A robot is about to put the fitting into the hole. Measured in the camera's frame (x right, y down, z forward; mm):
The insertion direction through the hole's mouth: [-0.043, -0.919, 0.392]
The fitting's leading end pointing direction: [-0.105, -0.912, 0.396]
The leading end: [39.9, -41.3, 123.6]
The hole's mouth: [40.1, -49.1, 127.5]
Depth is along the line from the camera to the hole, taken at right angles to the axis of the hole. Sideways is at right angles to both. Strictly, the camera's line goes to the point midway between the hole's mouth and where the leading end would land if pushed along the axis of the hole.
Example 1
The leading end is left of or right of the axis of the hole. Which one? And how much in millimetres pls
0 mm

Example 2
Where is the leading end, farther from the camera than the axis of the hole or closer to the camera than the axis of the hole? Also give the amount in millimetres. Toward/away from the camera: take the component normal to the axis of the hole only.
closer, 1 mm

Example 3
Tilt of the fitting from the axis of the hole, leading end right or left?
left
